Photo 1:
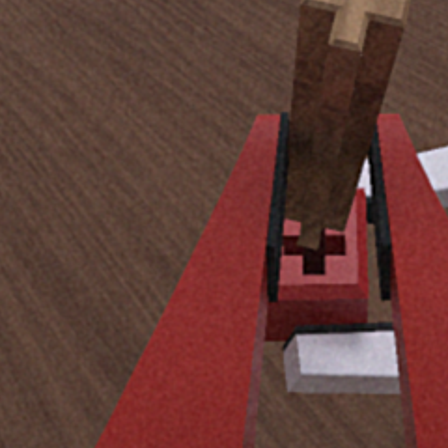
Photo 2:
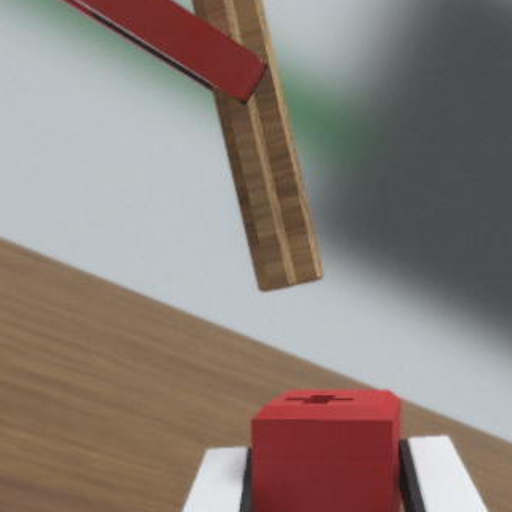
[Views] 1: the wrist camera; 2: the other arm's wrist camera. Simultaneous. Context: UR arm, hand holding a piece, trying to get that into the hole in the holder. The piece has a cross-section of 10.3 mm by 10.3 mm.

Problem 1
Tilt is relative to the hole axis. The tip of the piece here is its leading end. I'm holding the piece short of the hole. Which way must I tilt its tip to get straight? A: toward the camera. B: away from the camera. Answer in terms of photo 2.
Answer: A

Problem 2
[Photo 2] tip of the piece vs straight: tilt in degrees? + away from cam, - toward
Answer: +2.2°

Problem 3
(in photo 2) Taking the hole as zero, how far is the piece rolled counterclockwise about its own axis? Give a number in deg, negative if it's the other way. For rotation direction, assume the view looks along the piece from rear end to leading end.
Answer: -12.3

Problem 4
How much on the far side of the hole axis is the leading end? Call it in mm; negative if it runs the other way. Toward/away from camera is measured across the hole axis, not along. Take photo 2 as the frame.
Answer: +0.3

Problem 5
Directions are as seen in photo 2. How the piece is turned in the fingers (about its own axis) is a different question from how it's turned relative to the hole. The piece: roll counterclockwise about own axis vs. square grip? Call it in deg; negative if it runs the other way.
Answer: -12.7

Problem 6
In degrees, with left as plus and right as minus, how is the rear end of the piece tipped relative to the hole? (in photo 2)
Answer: +12.1°

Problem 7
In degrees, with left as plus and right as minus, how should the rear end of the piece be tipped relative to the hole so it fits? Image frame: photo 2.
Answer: -12.1°
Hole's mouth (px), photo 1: (314, 245)
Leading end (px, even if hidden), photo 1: (314, 216)
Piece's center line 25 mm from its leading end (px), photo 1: (324, 164)
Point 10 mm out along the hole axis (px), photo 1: (313, 218)
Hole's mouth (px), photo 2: (319, 399)
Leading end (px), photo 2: (292, 286)
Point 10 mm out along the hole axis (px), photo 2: (318, 337)
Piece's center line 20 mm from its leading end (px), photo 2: (263, 163)
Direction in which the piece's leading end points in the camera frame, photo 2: [0.22, 0.97, 0.09]
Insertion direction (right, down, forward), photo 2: [0.01, 1.00, 0.05]
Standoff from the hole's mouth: 18.3 mm
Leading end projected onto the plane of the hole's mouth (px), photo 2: (293, 399)
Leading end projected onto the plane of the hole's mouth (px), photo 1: (316, 267)

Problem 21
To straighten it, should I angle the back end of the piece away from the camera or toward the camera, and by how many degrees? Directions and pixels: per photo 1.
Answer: Away from the camera, 11.7 degrees

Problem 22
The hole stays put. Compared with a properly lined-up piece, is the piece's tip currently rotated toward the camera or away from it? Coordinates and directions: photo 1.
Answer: The tip is rotated 11.7° away from the camera.
